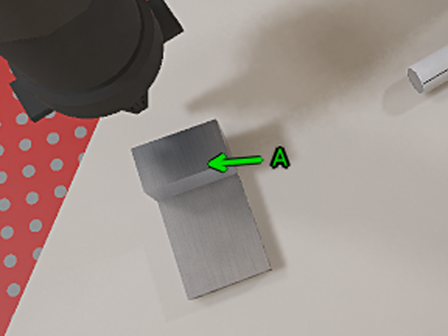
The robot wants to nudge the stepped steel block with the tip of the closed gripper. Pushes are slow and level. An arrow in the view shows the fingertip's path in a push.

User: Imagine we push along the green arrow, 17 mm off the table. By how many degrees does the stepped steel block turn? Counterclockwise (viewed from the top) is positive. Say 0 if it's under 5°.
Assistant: 22
